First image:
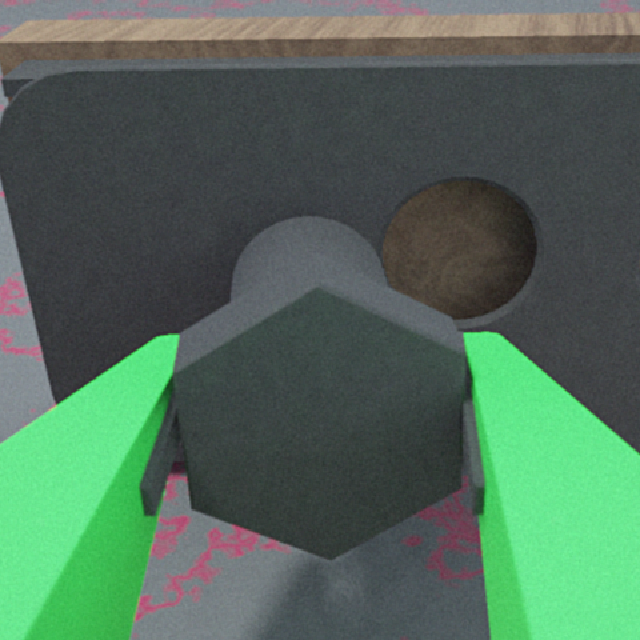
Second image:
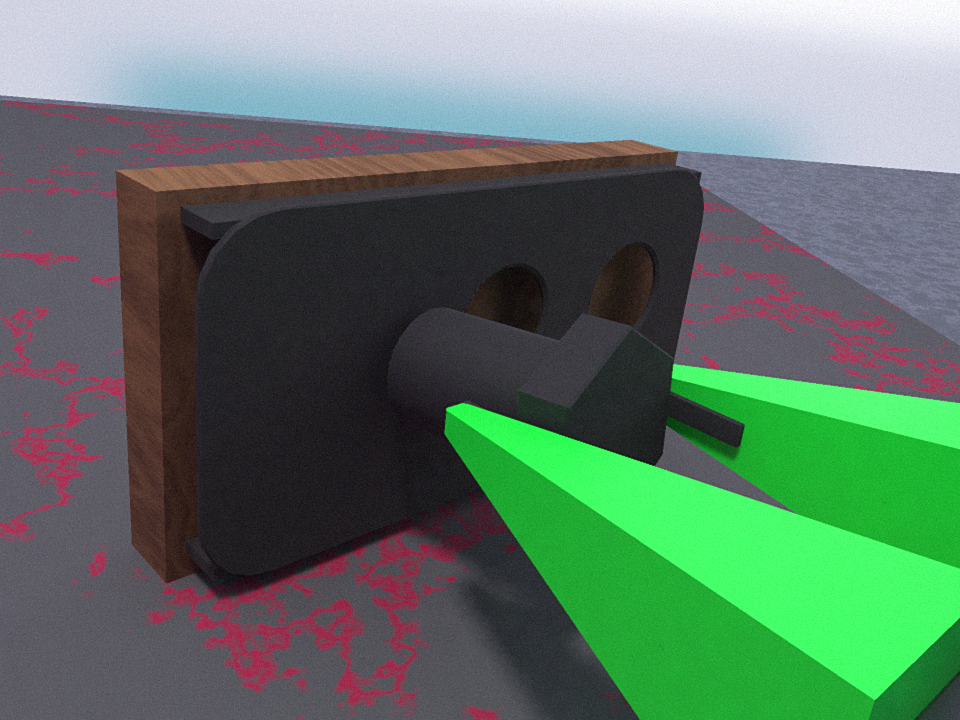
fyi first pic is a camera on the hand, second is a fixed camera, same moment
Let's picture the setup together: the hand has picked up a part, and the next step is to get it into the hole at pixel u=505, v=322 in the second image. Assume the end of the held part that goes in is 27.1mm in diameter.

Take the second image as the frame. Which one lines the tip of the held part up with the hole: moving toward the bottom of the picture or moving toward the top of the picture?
up
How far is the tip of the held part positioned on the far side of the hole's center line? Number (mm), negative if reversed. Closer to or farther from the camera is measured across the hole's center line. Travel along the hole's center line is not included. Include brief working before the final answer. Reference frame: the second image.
The second image: tip at (425, 365), hole at (505, 322)
The first image: tip at (308, 285), hole at (459, 256)
Let g be the gap along the axis, d the offset away from the second image's camera, and s the offset downward in the second image
s ≈ 17.2 mm
In the second image it looks -12.1 mm out along the axis: 0.77 g + 0.64 d - 0.03 s = -12.1
In the first image it looks -27.4 mm across the axis (right is positive): 0.76 d - 0.65 s = -27.4
Solving: g = 2.7 mm, d = -21.3 mm
Answer: -21.3
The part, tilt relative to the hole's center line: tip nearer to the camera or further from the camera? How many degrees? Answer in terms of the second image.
nearer, 3°
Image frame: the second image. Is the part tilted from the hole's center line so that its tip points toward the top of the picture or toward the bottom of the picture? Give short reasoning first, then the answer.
Tip at (425, 365)
50 mm back along its center line: (617, 432)
If it were straight, that would be at (596, 461)
The difference has a component of 35.0 px toward the top of the picture
At about 5.35 px/mm, that's 35.0 / 5.35 = 6.5 mm
Its tail end leans asin(6.5 / 50) = 7° that way, so its tip points toward the bottom of the picture
Answer: down
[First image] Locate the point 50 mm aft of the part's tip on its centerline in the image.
(324, 431)
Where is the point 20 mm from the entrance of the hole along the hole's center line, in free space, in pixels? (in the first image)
(468, 310)
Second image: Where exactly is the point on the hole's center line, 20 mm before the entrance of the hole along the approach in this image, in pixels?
(567, 351)
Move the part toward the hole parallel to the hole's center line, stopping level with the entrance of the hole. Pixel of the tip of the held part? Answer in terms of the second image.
(417, 360)
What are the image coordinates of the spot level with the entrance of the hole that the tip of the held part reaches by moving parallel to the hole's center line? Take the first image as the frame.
(309, 278)
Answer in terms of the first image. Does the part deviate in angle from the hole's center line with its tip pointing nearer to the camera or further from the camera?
further
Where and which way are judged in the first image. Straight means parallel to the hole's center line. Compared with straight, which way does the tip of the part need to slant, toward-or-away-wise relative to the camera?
Toward the camera
